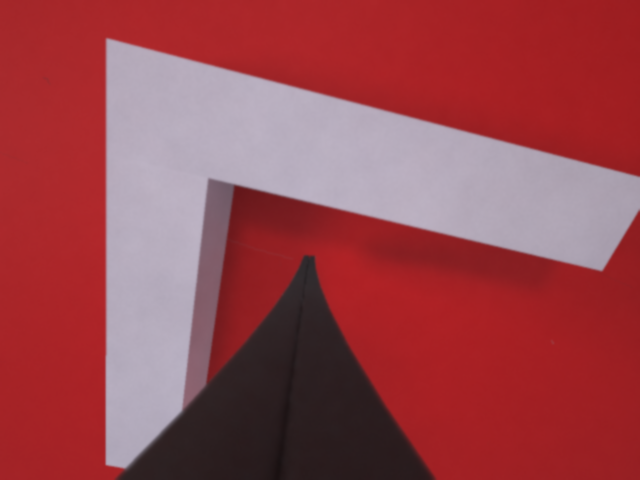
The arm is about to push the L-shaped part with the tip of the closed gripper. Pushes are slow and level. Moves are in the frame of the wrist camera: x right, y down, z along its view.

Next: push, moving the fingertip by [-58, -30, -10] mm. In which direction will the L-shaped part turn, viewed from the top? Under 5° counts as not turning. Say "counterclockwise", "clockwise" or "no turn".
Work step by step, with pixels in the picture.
The push goes from [309, 268] to [140, 184].
In the picture, it goes mostly left.
The center of mass is at [269, 244].
The push's line passes through the center of mass.
Pushing left, through the center of mass, slides it with almost no turn.
Answer: no turn

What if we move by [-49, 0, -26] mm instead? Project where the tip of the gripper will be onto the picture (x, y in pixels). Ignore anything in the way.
[137, 276]

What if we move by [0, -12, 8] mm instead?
[309, 236]
